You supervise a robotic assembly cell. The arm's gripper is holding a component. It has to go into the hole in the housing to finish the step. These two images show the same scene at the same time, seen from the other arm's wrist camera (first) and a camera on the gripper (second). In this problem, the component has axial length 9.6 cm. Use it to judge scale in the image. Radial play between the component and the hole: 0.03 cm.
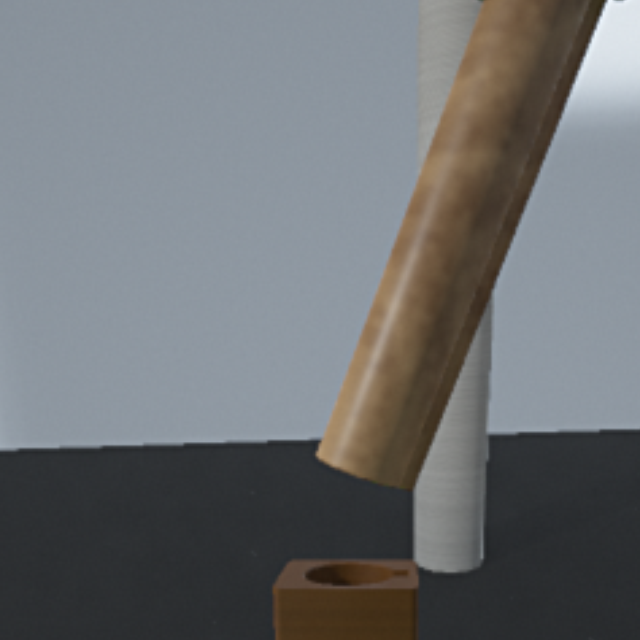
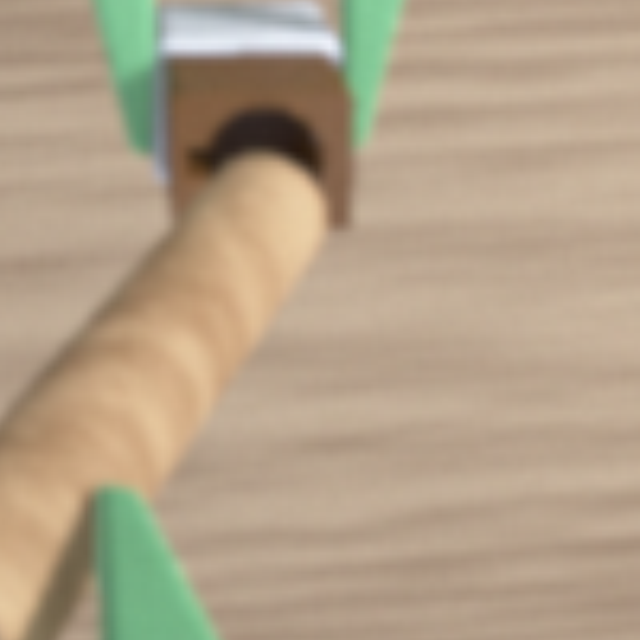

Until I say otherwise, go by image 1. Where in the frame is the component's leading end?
x=357, y=472
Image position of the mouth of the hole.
x=349, y=573
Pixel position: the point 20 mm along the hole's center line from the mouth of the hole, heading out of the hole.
x=347, y=463
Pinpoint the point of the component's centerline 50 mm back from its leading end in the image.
x=464, y=191
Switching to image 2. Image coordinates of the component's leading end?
x=264, y=215
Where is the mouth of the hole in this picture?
x=263, y=163
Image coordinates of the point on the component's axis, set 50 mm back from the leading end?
x=129, y=390
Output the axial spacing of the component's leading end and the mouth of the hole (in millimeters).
18 mm
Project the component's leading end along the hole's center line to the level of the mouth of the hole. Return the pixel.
x=250, y=168
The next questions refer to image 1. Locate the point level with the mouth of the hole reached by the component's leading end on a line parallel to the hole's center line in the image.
x=359, y=572
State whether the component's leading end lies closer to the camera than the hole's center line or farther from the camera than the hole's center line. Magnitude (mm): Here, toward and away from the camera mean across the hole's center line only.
Farther, 1 mm
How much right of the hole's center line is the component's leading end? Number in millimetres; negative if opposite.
+2
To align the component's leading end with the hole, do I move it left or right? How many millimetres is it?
Left, 2 mm
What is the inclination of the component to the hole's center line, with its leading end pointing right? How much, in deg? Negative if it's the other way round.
-21
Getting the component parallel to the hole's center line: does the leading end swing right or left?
Right
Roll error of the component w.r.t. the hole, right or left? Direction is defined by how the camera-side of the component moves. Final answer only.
Right
